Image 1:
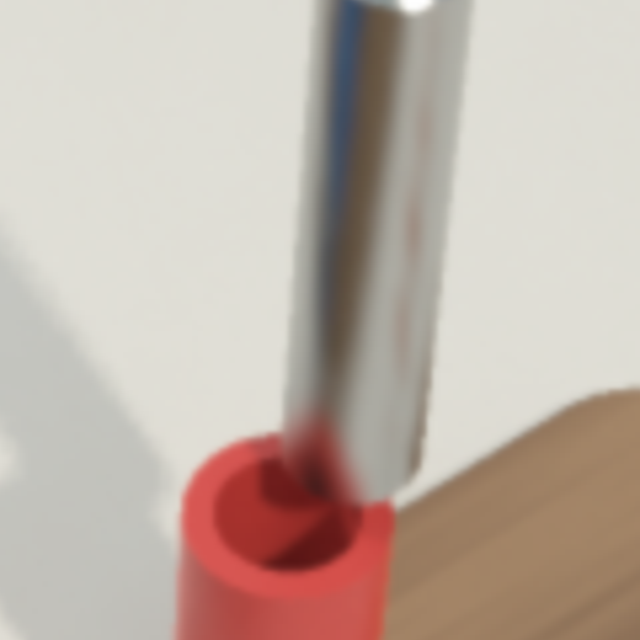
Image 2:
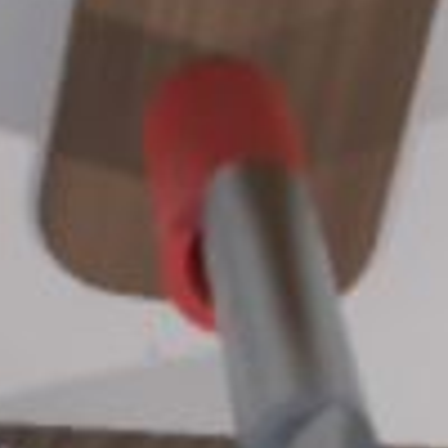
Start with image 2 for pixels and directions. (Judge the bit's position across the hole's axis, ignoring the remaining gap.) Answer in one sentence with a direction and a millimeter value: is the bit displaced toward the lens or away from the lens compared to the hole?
It is displaced 5 mm toward the lens.
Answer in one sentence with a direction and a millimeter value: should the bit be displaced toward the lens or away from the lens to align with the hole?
It should be displaced 5 mm away from the lens.
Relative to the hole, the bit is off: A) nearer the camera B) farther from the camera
A
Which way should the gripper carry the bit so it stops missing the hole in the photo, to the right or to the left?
It should carry it to the left.
